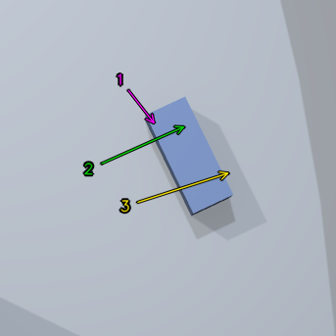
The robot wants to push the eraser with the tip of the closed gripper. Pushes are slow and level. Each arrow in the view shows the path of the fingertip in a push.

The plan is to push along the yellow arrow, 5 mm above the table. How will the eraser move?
It slides, and turns counterclockwise by about 55° (seen from above).
